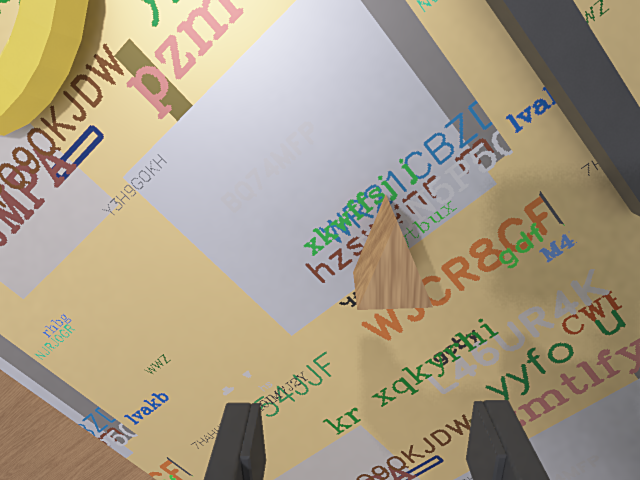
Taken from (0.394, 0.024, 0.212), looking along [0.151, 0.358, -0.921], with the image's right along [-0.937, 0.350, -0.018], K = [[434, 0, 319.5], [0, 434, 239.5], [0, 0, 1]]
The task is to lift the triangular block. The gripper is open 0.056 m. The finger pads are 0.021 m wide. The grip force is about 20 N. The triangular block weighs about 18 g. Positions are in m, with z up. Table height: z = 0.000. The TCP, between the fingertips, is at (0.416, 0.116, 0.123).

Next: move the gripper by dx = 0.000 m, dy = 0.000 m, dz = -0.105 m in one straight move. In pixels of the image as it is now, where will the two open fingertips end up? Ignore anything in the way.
(292, 263) and (405, 261)

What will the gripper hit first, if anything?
The triangular block

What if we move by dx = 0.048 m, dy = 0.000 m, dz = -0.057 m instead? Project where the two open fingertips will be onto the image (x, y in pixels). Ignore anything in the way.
(175, 351) and (310, 349)

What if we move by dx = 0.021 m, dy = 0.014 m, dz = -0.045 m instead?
(244, 378) and (388, 377)

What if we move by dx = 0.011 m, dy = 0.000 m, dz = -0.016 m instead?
(239, 399) and (419, 398)
